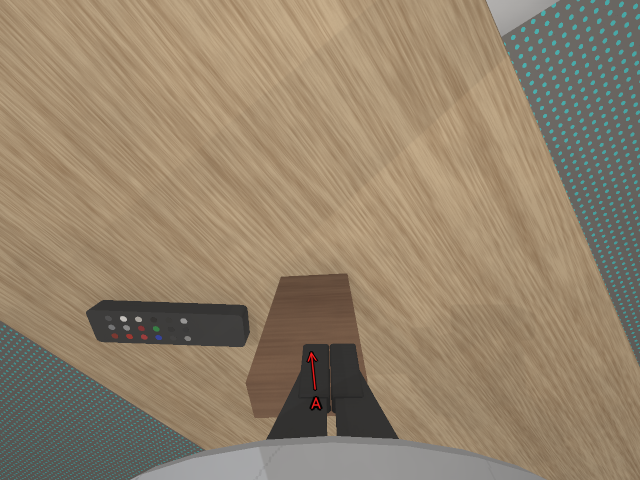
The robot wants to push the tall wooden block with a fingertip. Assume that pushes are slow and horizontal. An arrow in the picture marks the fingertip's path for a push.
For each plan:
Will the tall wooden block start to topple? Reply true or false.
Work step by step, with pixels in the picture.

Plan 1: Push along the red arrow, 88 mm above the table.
Center of mass: (312, 327)
Path: (315, 389) to (311, 353)
The push is 88 mm up, and the edge of the base is 16 mm past the center of mass.
Tipping takes table friction over about 0.2, and most tables have more.
Answer: true
